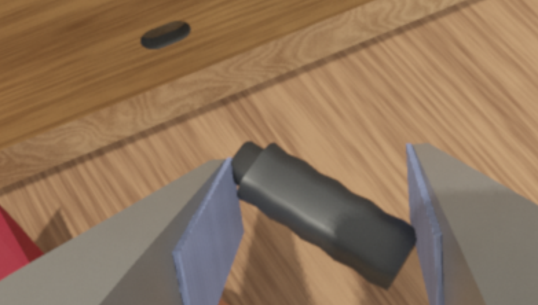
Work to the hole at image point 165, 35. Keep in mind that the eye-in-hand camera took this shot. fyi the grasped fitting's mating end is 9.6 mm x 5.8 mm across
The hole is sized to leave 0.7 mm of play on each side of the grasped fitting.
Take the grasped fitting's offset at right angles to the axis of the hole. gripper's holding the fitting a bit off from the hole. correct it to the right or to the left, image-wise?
to the left
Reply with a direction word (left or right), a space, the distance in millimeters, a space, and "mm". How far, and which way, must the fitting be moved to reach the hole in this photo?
left 5 mm
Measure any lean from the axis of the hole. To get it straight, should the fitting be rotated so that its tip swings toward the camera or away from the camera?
Toward the camera
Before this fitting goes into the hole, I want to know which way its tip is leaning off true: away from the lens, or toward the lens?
Away from the lens
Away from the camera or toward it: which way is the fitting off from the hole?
away
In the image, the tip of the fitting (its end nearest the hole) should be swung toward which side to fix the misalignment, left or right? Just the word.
right
